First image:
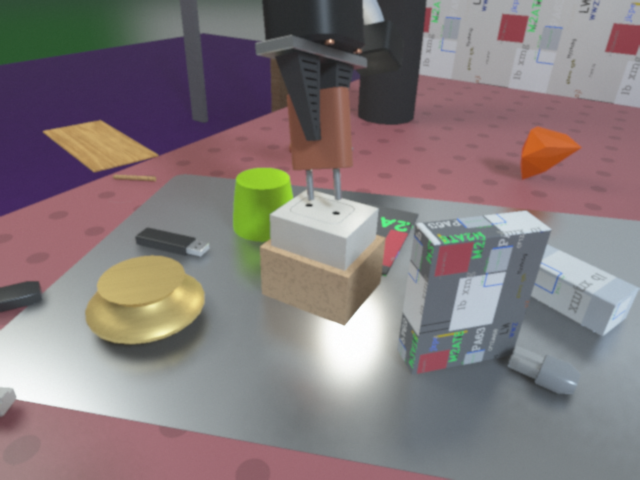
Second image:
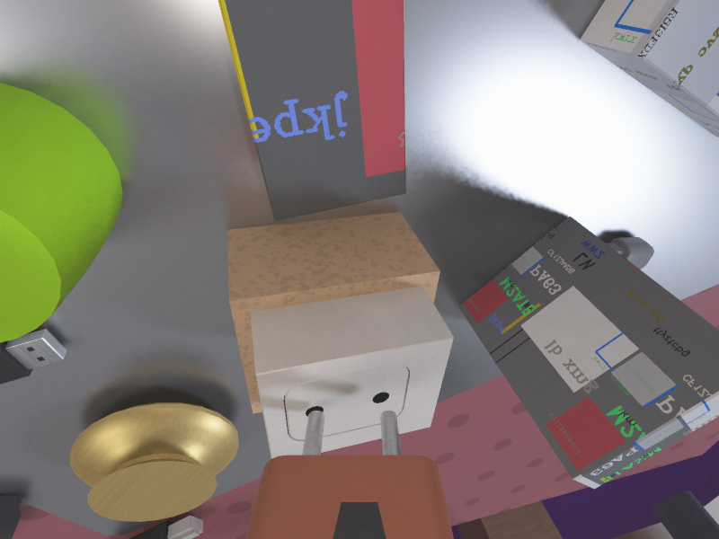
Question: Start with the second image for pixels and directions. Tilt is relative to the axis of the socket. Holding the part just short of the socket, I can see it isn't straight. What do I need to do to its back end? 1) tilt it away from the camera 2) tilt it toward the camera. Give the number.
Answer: 1

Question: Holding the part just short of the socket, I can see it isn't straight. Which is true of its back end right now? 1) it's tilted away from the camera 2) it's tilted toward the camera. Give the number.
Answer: 2

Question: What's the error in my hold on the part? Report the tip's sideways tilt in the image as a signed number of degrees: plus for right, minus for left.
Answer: 12°

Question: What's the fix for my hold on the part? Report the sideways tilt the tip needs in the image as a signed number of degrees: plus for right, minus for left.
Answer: -12°

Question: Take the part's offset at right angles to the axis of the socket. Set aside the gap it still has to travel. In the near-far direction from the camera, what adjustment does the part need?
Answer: Move it farther from the camera.
